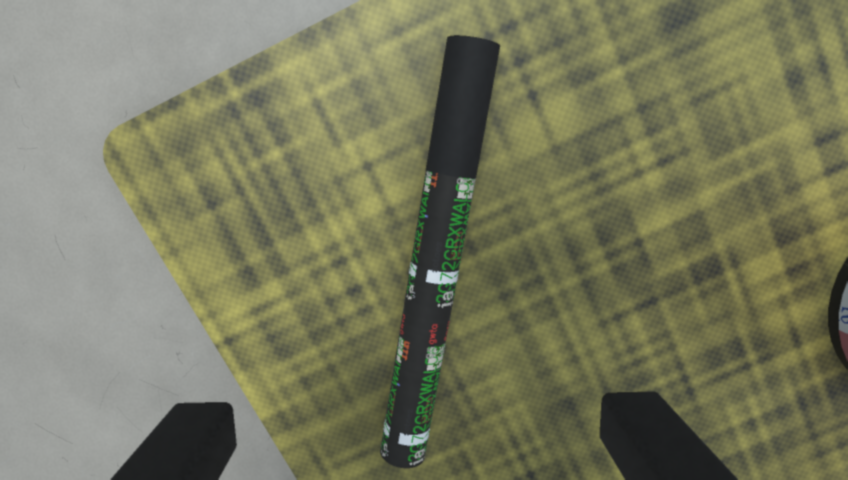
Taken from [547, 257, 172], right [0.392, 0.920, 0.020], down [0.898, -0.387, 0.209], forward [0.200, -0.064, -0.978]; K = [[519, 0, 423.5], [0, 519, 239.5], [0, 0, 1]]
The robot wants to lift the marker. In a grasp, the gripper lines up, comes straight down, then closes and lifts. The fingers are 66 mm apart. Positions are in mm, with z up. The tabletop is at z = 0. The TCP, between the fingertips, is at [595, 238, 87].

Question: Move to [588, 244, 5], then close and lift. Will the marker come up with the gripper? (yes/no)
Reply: yes
